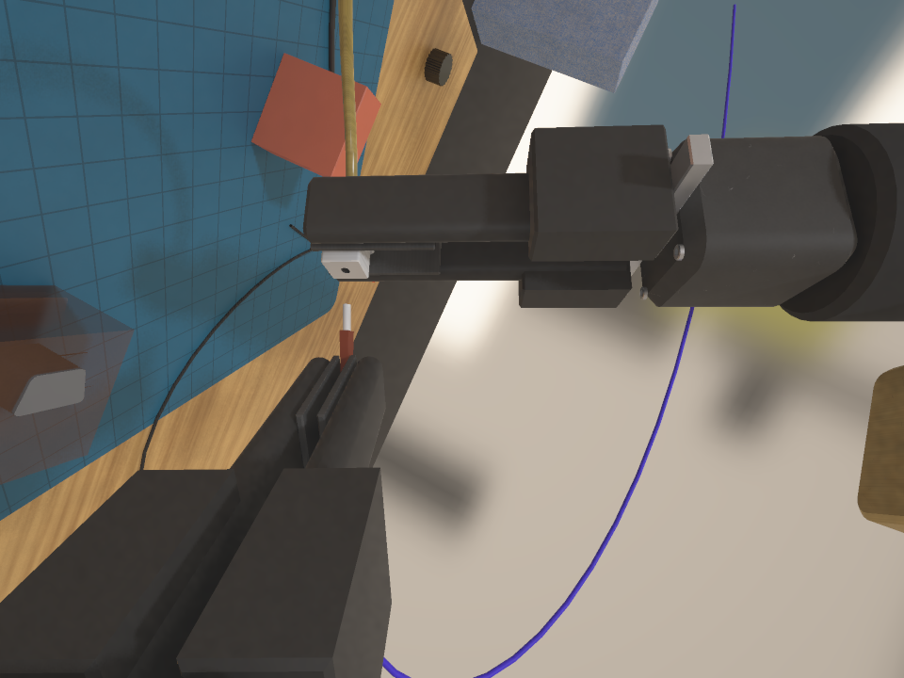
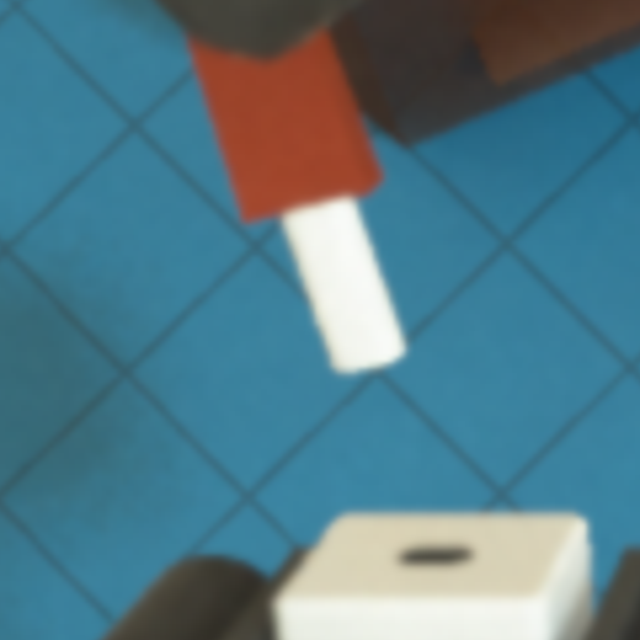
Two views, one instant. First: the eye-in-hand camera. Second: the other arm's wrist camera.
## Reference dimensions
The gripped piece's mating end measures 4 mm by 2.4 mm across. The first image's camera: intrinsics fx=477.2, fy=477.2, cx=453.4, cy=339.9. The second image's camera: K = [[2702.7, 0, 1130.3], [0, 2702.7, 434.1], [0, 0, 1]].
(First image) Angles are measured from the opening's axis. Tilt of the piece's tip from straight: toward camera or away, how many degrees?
Toward, 12°
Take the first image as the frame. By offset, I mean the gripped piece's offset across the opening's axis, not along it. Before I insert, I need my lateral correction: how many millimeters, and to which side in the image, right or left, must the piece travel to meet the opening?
1 mm, left
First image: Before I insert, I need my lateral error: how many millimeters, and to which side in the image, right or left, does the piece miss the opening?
1 mm, right
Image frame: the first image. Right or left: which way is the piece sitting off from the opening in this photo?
right
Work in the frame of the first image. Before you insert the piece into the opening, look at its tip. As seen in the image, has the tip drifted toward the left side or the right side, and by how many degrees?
The left side, 4 degrees
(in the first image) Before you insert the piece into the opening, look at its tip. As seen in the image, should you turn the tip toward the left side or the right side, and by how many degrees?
The right side, 4 degrees
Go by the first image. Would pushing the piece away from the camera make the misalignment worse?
Yes
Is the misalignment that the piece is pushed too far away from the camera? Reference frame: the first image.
Yes
